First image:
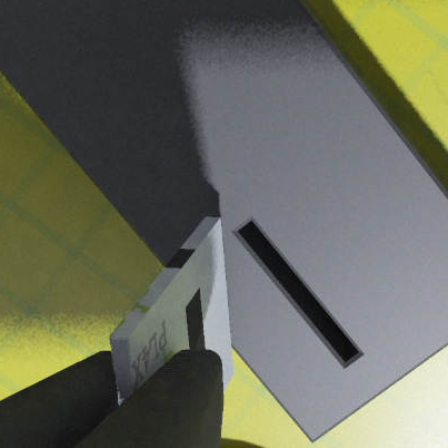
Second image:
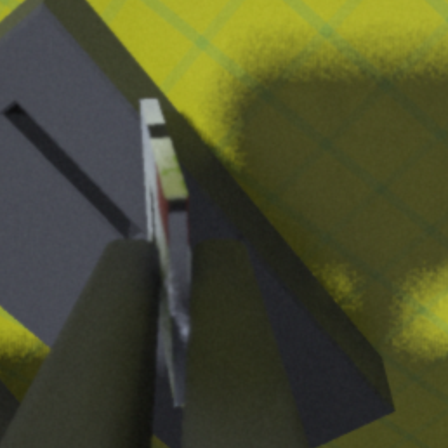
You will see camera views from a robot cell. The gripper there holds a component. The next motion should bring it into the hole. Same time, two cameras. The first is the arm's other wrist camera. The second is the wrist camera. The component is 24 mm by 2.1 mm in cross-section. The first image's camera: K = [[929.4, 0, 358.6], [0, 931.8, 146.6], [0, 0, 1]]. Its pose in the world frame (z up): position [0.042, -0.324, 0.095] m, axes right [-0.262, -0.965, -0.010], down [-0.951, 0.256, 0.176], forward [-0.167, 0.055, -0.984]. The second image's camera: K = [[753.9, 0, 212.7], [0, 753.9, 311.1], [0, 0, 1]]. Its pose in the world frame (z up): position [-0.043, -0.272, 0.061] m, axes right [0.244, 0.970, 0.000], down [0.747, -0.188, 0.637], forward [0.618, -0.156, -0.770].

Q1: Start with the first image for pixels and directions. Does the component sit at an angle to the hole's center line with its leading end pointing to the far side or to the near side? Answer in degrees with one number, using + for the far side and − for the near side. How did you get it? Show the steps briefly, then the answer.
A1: Leading end at [220, 296]
10 mm back along its center line: [197, 333]
If it were straight, that would be at [208, 322]
The difference has a component of 13.9 px to the far side
At about 7.39 px/mm, that's 13.9 / 7.39 = 1.9 mm
Its back end leans asin(1.9 / 10) = 11° that way, so its leading end points to the near side
So: -11
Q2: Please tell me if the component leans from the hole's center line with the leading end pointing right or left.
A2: right
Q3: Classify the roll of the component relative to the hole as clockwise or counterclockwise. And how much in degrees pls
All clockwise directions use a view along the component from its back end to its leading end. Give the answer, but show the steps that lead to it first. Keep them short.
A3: Across its leading end, its midline runs from [213, 296] to [227, 297]
Matched to the hole, that would run from [215, 300] to [226, 293]
So it's rolled about 37° clockwise
So: 37° clockwise
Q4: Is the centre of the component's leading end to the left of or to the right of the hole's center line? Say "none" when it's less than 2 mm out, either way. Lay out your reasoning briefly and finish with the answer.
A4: Leading end at [220, 296], hole at [298, 293]
Gap along the axis ≈ 2.0 mm
Pushed straight in, it lands at [222, 292]
Its miss has a component of 72.3 px left
Scale that way ≈ 7.12 px/mm
Offset = 72.3 / 7.12 = 10.2 mm
So: left
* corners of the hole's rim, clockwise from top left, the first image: [236, 232], [251, 221], [359, 353], [345, 364]
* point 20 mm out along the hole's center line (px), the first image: [286, 349]
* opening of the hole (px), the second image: [75, 178]
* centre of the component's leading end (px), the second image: [153, 188]
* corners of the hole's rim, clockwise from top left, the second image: [1, 116], [15, 104], [140, 234], [127, 243]
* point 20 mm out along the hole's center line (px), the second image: [50, 265]
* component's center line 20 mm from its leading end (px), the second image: [168, 255]
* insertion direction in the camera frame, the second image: [0.00, -0.64, 0.77]
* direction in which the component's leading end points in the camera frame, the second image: [-0.15, -0.51, 0.85]
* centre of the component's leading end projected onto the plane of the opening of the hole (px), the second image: [154, 180]
